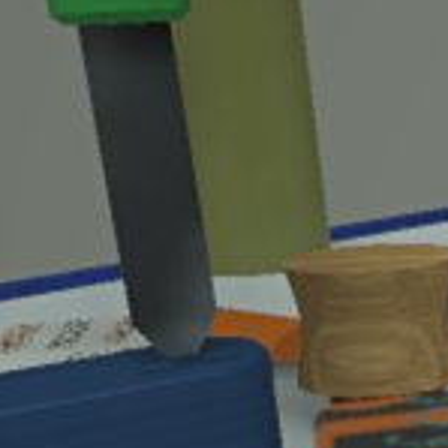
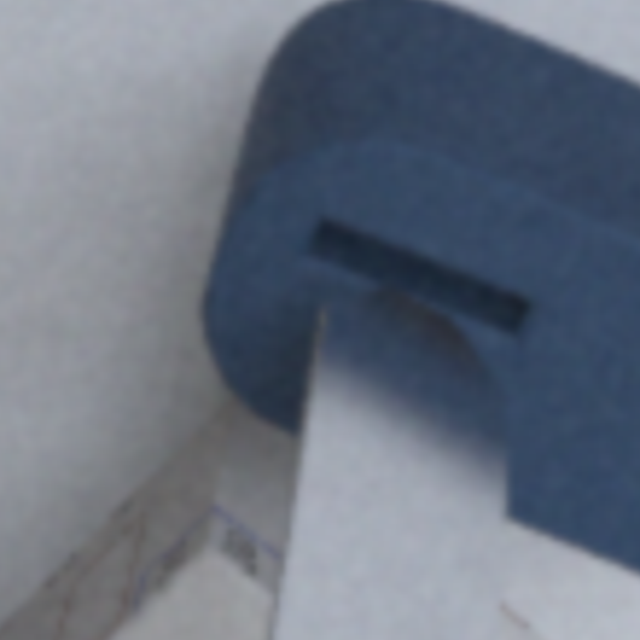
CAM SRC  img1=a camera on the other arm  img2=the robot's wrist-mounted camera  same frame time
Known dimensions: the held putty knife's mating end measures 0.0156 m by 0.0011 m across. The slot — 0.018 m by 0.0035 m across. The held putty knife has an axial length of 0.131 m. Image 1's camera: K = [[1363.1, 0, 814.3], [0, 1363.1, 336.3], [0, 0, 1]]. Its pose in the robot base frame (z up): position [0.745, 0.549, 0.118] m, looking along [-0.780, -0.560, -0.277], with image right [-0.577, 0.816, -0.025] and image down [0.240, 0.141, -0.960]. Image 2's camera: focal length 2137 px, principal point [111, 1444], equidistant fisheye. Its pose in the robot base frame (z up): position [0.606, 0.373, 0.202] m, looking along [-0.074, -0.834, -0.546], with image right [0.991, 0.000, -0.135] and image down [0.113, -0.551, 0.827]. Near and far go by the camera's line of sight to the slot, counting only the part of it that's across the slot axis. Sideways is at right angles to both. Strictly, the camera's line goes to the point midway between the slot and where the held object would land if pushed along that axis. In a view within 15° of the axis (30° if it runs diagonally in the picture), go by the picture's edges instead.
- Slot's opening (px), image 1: [188, 361]
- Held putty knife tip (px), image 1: [181, 356]
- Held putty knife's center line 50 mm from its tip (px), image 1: [137, 99]
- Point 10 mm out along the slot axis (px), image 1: [180, 312]
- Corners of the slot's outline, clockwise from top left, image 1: [136, 368], [233, 351], [238, 355], [140, 373]
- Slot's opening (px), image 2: [419, 281]
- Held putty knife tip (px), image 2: [420, 305]
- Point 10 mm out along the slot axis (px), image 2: [416, 334]
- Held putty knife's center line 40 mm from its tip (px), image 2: [393, 591]
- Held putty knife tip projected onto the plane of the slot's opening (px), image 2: [420, 300]
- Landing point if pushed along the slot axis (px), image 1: [182, 360]
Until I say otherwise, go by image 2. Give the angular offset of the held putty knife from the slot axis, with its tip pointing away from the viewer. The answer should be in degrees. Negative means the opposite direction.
-3
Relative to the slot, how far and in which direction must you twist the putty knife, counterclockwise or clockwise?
Twist it 7° counterclockwise.
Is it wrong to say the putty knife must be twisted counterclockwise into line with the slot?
No
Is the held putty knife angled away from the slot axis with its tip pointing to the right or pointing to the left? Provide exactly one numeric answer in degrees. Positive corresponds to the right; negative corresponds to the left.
1
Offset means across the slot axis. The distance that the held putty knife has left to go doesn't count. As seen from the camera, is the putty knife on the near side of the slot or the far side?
far
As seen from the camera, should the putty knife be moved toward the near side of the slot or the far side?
near
